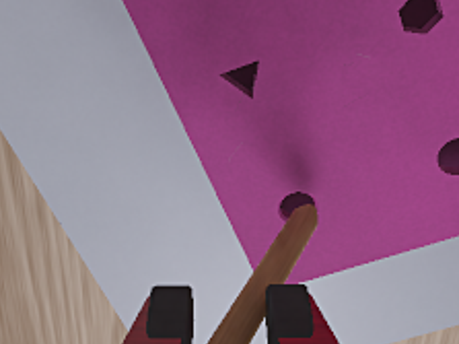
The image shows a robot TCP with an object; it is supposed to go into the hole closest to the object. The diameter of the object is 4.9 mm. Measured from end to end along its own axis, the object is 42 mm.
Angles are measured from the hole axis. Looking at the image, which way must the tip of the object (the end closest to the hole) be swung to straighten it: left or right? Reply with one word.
left
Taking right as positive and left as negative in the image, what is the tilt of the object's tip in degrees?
26°
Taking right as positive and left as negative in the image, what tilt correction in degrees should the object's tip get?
-26°
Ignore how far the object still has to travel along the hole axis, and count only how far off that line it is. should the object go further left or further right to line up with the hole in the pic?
further left
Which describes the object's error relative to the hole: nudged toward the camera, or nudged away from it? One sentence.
It's nudged toward the camera.
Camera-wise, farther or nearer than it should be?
Nearer
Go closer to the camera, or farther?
Farther.
